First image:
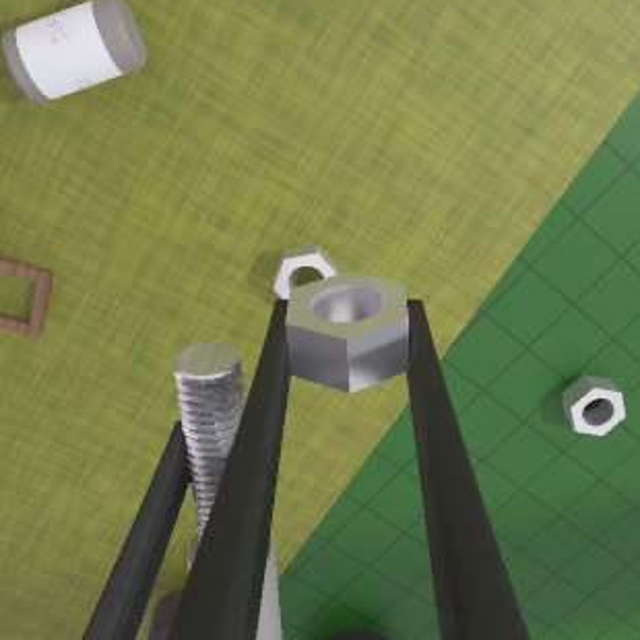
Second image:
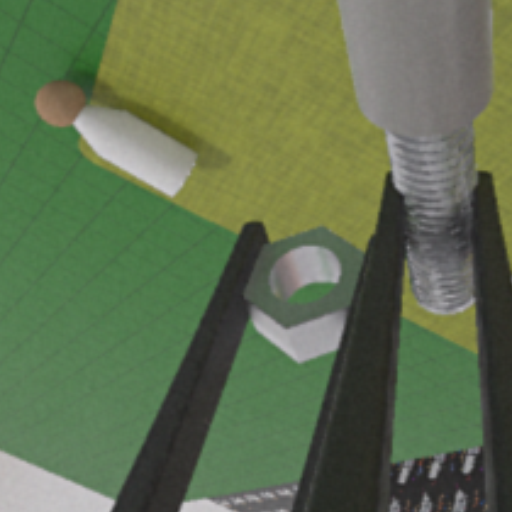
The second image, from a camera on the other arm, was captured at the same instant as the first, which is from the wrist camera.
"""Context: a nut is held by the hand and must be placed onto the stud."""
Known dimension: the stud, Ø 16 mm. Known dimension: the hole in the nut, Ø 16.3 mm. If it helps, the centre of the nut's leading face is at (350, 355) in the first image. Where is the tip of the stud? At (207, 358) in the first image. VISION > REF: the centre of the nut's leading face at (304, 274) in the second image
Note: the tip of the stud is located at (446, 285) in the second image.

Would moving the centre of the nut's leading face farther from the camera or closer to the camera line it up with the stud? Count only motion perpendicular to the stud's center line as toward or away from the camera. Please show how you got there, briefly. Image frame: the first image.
The first image: leading end at (350, 355), stud at (207, 358)
The second image: leading end at (304, 274), stud at (446, 285)
Let g be the gap along the axis, d the offset away from the first image's camera, and s the offset to the right in the first image
s ≈ 32.3 mm
In the first image it looks -3.5 mm out along the axis: 0.86 g + 0.51 d - 0.06 s = -3.5
In the second image it looks -6.0 mm out along the axis: 0.56 g - 0.77 d - 0.31 s = -6.0
Solving: g = 0.9 mm, d = -4.6 mm
So: farther
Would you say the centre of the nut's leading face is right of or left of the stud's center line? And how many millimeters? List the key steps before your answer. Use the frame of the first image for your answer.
Leading end at (350, 355), stud at (207, 358)
Gap along the axis ≈ 0.9 mm
Pushed straight on, it lands at (350, 358)
Its miss has a component of 142.5 px right
Scale that way ≈ 4.41 px/mm
Offset = 142.5 / 4.41 = 32.3 mm
So: 32.3 mm right
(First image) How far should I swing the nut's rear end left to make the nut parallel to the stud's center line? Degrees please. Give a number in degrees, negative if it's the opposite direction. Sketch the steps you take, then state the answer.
Leading end at (350, 355)
10 mm back along its center line: (347, 317)
If it were straight, that would be at (349, 316)
The difference has a component of 2.1 px left
At about 4.55 px/mm, that's 2.1 / 4.55 = 0.5 mm
Its rear end leans asin(0.5 / 10) = 3° that way, so its leading end points right
So: -3
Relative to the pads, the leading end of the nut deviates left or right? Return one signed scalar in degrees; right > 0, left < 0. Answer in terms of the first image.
3
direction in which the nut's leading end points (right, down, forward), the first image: [0.07, 0.86, 0.50]
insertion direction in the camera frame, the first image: [0.03, 0.88, 0.47]
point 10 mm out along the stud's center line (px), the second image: (449, 309)
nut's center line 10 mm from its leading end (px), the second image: (314, 299)
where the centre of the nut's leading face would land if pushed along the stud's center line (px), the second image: (304, 271)
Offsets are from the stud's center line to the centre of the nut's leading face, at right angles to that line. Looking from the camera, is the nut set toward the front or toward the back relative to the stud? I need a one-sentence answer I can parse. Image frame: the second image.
It is set toward the back.
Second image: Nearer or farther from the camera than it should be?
farther
